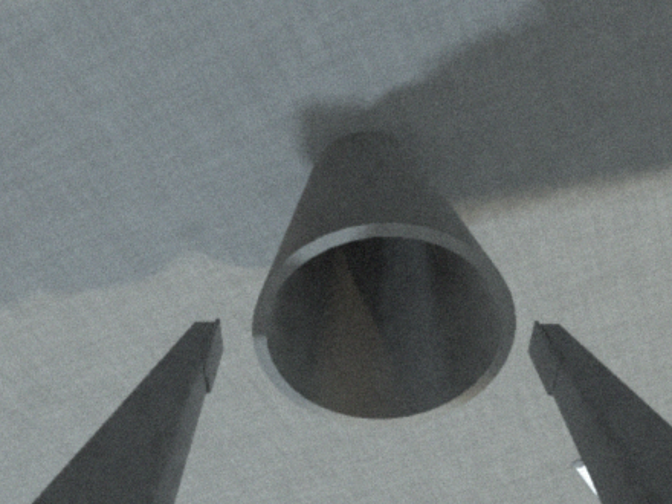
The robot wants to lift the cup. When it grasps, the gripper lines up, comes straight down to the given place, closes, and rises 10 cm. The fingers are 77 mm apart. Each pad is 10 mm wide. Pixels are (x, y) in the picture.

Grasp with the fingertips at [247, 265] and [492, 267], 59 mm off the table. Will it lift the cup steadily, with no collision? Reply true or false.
true
